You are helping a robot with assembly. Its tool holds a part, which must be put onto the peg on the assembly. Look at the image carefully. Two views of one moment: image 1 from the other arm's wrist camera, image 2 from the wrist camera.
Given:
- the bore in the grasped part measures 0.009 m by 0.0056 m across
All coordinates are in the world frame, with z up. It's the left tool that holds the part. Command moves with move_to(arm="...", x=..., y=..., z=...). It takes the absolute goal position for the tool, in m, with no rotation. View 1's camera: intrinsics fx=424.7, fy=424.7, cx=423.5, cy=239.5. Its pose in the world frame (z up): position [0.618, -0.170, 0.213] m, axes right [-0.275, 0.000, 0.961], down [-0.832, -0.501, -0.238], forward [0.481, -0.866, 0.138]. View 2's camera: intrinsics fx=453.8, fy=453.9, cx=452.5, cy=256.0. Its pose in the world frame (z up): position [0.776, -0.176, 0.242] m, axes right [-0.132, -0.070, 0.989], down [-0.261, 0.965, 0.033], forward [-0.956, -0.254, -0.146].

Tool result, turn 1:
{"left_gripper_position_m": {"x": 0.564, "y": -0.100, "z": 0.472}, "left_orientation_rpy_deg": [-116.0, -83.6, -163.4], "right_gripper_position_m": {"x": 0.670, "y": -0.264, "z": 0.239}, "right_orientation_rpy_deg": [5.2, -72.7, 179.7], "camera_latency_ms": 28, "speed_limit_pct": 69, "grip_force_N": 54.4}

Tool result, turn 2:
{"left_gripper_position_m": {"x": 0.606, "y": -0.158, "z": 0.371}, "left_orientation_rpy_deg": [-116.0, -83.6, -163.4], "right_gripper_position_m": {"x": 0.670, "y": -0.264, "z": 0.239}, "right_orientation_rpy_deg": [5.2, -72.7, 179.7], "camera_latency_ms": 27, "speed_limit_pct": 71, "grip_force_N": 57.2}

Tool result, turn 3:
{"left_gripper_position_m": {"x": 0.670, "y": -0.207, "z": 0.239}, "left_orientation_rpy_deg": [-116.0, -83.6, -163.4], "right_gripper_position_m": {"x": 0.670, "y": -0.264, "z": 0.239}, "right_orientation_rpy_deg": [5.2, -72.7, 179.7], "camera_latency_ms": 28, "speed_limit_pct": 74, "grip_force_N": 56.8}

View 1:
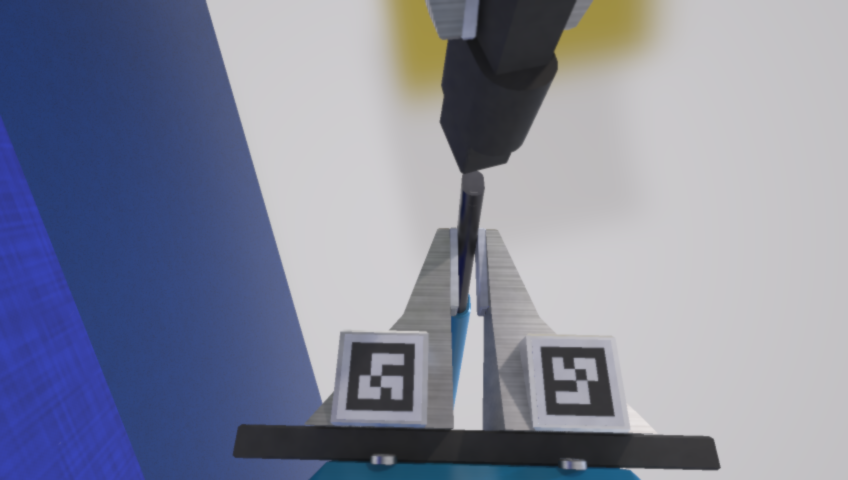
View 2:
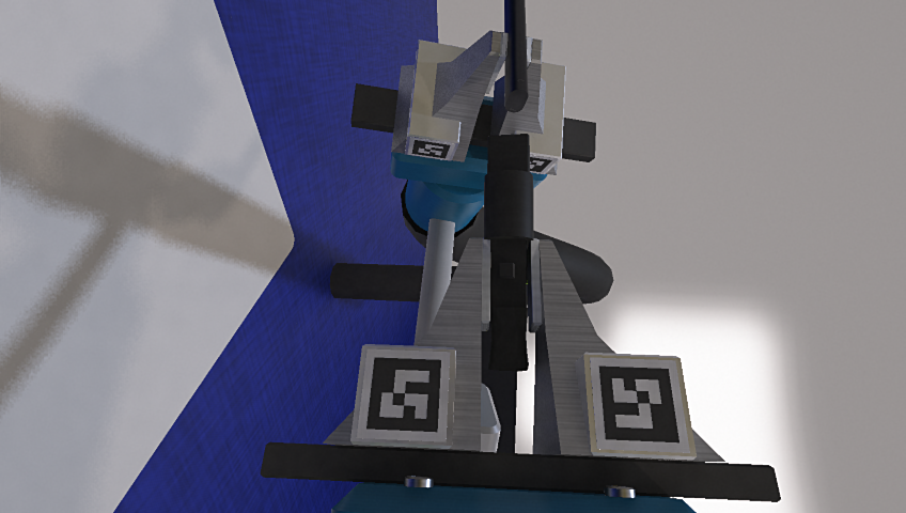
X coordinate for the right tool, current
0.670
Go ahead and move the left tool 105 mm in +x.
move_to(arm="left", x=0.775, y=-0.207, z=0.239)
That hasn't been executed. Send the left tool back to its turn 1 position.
move_to(arm="left", x=0.564, y=-0.100, z=0.472)
